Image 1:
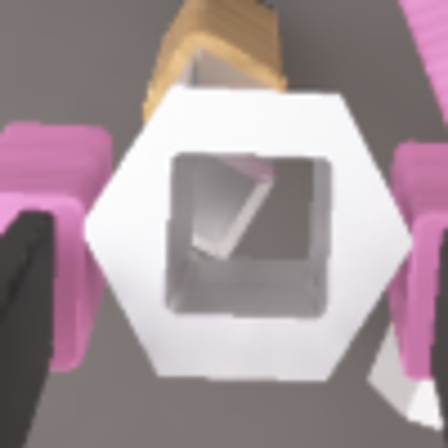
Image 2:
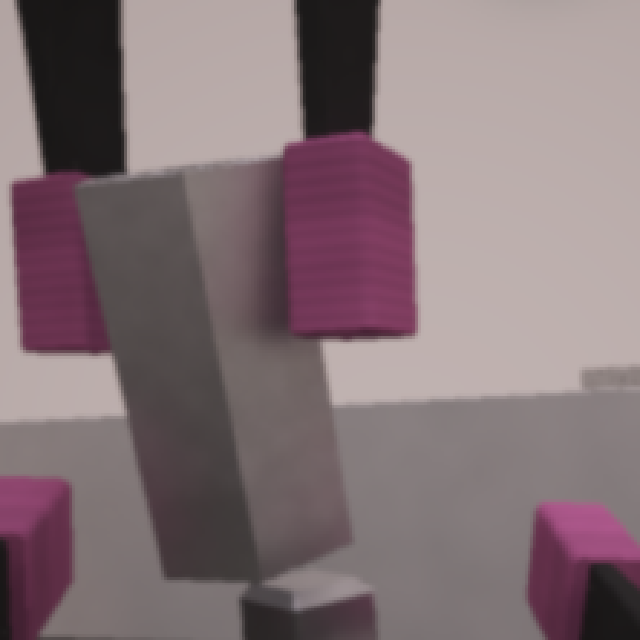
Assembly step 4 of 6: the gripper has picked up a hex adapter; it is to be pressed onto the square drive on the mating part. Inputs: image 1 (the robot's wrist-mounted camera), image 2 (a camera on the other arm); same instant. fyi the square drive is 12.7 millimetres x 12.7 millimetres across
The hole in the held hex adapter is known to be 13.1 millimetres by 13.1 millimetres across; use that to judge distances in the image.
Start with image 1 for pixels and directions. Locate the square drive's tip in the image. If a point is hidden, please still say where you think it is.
[204, 195]

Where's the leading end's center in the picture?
[253, 200]

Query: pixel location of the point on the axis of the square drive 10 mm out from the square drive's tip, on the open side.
[201, 223]

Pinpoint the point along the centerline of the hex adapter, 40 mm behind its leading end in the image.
[249, 229]

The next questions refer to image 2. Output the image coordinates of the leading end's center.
[257, 541]

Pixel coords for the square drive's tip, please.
[305, 580]

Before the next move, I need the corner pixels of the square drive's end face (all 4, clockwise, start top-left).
[247, 583], [314, 568], [364, 577], [295, 593]

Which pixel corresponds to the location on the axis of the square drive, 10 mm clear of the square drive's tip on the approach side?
[299, 502]

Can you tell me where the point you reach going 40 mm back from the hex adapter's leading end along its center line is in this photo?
[195, 219]

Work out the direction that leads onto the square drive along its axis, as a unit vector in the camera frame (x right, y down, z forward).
[0.07, 0.99, 0.12]

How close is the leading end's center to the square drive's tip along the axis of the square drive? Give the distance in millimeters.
5.2 mm

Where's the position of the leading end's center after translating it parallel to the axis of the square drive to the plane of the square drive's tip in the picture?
[261, 582]

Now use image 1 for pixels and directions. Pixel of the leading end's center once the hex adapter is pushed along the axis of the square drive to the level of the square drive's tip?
[253, 186]

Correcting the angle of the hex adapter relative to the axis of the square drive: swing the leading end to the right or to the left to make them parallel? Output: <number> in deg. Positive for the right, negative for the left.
-1

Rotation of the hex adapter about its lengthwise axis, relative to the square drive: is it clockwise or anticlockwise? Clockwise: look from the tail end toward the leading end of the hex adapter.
anticlockwise

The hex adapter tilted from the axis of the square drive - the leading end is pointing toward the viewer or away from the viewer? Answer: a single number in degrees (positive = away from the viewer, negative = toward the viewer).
14

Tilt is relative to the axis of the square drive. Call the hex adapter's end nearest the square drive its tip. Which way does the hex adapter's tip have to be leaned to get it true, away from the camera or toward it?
Toward

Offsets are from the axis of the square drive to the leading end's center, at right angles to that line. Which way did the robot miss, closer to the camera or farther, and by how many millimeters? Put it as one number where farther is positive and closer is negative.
-1.3 mm

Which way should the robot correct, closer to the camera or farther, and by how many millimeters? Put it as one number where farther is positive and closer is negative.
+1.3 mm

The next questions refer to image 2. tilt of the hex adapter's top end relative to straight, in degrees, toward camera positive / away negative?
+13°

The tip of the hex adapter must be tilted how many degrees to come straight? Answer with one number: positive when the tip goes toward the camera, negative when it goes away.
+13°
